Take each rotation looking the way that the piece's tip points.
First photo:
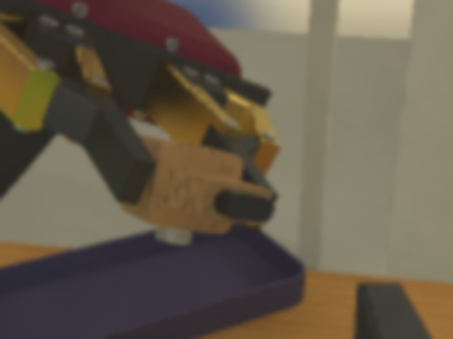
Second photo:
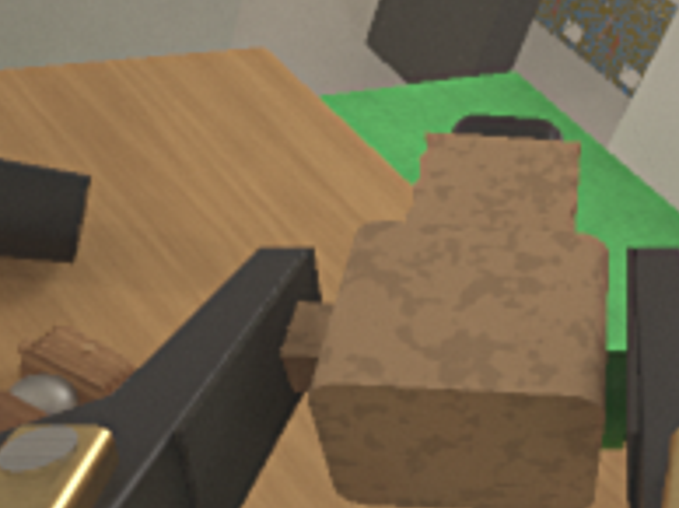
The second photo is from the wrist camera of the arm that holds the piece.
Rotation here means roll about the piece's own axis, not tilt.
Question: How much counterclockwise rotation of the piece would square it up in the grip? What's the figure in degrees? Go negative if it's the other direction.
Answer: +5
